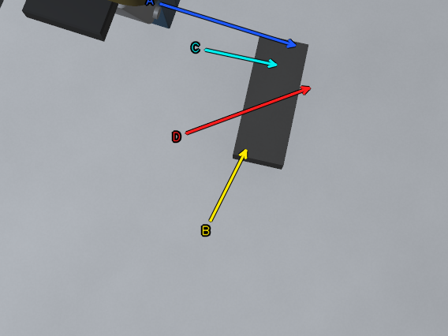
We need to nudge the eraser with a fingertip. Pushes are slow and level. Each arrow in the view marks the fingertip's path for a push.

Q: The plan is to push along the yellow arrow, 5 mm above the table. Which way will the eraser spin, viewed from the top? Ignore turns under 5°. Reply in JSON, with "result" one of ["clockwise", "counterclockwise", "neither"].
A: {"result": "neither"}
